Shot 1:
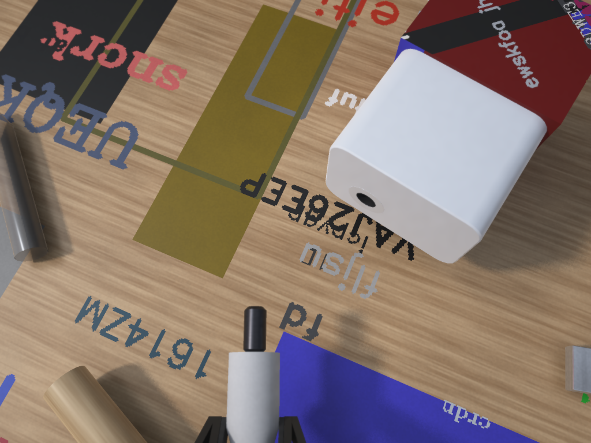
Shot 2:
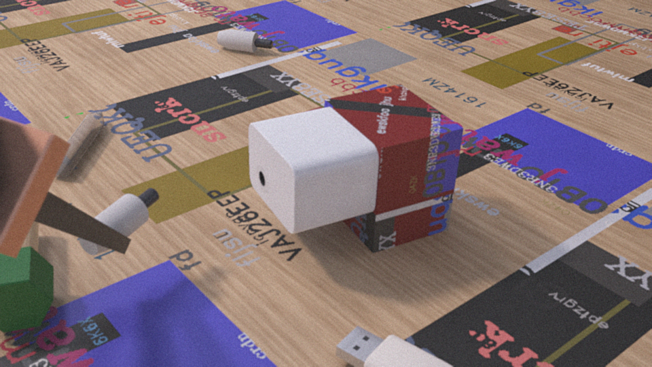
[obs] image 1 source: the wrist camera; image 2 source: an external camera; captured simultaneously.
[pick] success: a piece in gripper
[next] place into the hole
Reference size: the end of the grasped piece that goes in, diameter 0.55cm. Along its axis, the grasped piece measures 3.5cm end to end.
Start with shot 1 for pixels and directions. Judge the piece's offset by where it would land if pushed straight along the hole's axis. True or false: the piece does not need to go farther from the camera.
True

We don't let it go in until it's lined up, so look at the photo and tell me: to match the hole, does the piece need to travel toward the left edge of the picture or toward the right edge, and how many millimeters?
Toward the right edge, 7.2 mm

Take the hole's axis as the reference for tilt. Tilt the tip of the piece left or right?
Right
